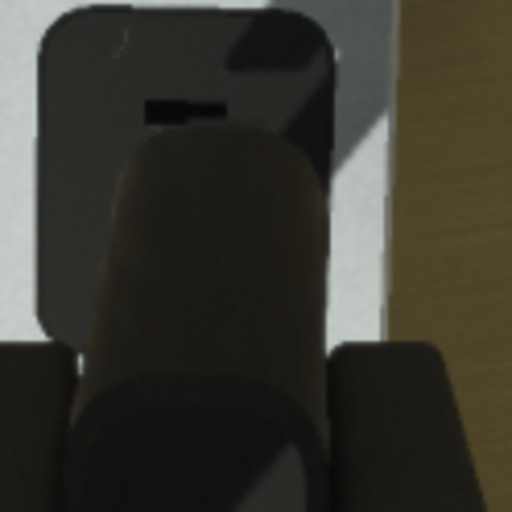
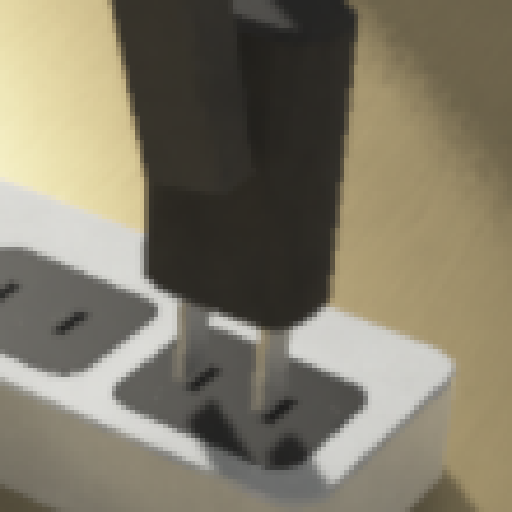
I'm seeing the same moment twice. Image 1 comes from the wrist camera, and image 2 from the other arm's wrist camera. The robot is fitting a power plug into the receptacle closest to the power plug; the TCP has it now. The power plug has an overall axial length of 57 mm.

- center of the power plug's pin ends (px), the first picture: (225, 199)
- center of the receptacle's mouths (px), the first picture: (183, 185)
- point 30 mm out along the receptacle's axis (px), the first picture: (178, 345)
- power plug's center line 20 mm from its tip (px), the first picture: (217, 306)
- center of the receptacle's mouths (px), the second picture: (240, 394)
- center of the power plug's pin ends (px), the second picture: (229, 387)
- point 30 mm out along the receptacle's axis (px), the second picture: (252, 208)
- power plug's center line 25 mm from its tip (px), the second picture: (240, 227)
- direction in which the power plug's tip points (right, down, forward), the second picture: [-0.06, 0.81, 0.59]
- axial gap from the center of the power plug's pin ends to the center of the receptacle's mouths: 3 mm
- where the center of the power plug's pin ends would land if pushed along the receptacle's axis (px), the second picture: (228, 407)
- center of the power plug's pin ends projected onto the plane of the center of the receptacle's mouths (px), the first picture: (225, 183)

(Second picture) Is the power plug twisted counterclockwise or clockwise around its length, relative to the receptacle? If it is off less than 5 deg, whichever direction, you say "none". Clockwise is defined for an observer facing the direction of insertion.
none

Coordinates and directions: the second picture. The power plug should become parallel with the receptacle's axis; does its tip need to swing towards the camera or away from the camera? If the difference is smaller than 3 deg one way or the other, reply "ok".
ok

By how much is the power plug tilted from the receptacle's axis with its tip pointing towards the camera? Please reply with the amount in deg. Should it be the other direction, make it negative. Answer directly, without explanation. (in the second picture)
2

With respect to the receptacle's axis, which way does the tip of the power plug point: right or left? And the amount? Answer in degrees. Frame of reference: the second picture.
0 deg
